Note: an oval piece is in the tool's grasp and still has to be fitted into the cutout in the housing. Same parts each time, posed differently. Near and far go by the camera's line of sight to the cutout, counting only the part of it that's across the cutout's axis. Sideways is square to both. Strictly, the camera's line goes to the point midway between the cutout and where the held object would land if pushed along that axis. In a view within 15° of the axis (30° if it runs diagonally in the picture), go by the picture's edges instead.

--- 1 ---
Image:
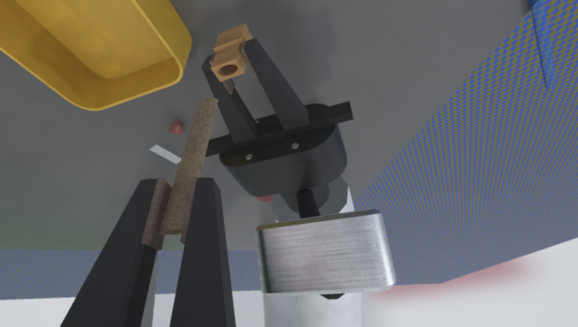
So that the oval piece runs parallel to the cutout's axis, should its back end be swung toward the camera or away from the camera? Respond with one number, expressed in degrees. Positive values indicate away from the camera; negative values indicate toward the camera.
2

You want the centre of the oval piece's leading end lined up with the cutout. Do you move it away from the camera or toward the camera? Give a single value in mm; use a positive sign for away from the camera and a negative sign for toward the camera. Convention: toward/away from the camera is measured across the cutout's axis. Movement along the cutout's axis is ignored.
-7.0

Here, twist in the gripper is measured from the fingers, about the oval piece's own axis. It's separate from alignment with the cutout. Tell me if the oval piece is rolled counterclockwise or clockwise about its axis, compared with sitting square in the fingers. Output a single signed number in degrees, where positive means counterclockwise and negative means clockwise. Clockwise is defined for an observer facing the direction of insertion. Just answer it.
11
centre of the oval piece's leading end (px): (208, 101)
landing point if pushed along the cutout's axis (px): (215, 77)

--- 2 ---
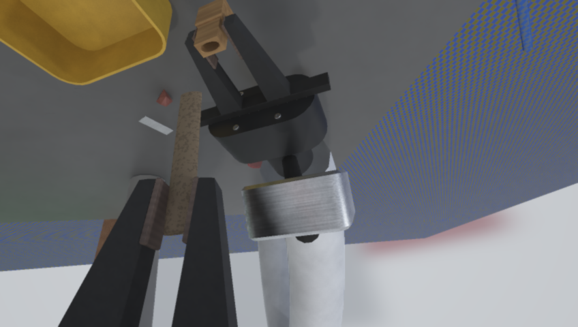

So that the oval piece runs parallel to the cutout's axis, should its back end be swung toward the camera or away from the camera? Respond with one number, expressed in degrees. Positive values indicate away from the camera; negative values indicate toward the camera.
6

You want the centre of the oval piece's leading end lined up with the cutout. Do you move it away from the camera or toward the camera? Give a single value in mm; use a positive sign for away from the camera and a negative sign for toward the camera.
0.2

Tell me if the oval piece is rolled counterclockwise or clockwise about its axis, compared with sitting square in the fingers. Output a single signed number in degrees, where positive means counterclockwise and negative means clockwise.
6
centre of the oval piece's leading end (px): (191, 94)
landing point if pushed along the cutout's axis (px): (202, 44)

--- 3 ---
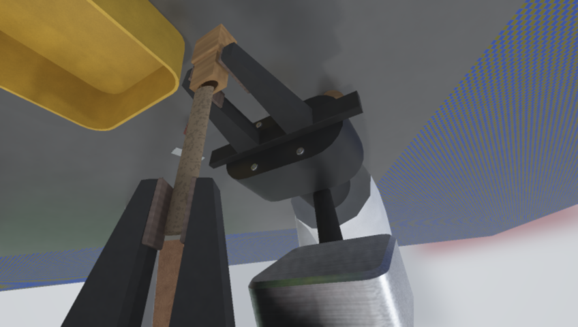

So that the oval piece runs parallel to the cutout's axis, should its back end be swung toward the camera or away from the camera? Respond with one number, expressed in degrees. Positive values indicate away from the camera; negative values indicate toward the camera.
0

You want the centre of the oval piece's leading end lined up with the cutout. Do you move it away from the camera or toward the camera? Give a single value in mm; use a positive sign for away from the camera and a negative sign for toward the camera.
-2.1

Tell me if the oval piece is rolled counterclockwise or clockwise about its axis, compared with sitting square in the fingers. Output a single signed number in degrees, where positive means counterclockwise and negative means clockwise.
20
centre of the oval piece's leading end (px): (204, 90)
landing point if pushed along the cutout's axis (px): (204, 89)
